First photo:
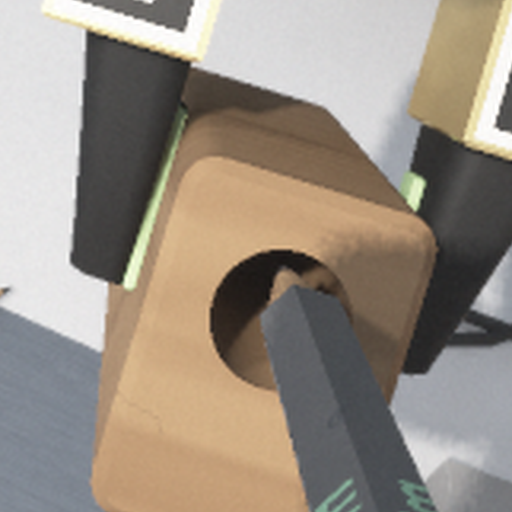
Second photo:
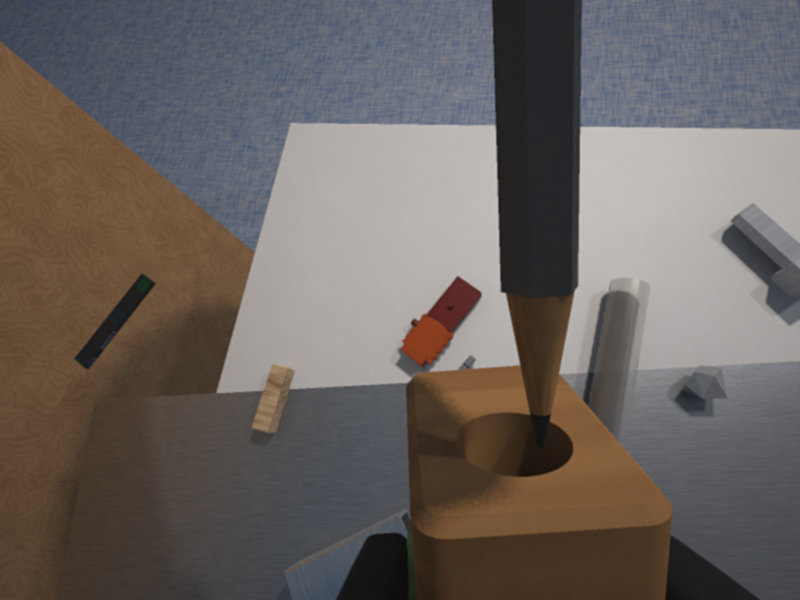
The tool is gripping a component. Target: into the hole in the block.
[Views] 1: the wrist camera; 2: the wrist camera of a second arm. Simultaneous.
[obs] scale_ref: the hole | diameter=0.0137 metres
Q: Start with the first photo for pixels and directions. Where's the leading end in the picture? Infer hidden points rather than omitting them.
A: [282, 269]
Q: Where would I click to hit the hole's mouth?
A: [280, 320]
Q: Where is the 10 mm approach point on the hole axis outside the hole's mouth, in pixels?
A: [292, 355]
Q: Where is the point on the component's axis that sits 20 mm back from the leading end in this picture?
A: [307, 339]
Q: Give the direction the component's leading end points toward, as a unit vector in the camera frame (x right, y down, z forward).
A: [0.03, -0.04, 1.00]
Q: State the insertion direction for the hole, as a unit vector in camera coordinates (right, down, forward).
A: [0.03, -0.03, 1.00]
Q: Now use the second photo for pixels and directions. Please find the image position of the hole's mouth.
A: [512, 440]
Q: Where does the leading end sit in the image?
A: [540, 447]
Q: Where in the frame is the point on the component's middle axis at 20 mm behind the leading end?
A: [539, 262]
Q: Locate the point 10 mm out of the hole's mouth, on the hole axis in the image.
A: [511, 363]
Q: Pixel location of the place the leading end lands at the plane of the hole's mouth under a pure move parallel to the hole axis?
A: [540, 466]
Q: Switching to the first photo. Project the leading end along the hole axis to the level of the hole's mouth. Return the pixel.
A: [279, 262]
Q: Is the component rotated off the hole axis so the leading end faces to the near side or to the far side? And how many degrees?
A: 1° to the near side
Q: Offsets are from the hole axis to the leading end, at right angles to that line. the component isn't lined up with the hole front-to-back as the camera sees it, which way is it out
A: forward, toward the camera
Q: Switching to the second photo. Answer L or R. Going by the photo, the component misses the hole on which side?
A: R
